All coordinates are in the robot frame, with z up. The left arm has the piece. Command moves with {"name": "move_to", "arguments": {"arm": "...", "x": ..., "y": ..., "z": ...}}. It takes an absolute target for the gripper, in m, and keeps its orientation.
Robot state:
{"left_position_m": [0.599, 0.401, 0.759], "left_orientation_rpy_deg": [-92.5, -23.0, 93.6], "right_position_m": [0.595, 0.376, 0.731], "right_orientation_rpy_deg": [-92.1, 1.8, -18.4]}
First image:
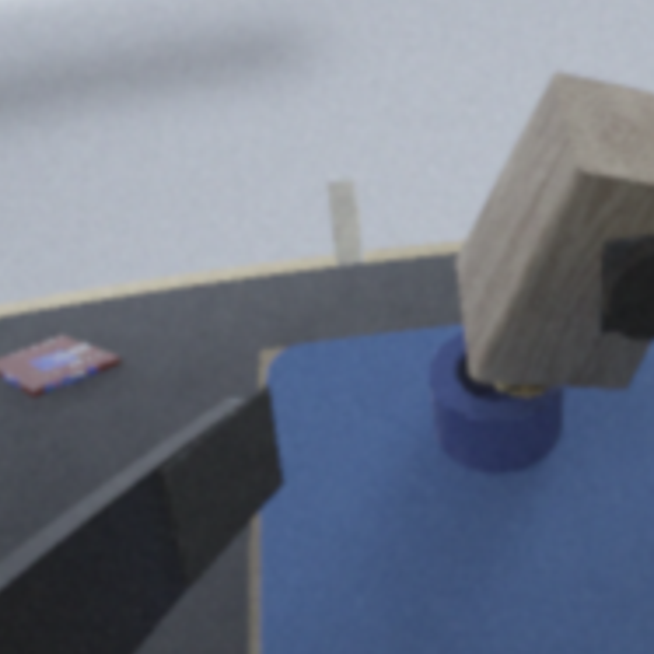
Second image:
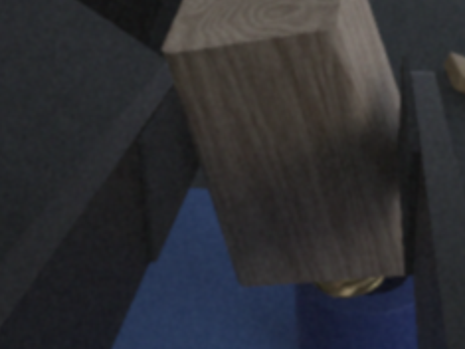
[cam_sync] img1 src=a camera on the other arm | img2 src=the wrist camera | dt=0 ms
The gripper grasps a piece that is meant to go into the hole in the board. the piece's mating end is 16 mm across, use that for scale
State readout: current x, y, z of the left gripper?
[0.599, 0.401, 0.759]
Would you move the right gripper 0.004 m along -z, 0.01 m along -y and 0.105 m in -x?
{"name": "move_to", "arguments": {"arm": "right", "x": 0.490, "y": 0.366, "z": 0.727}}
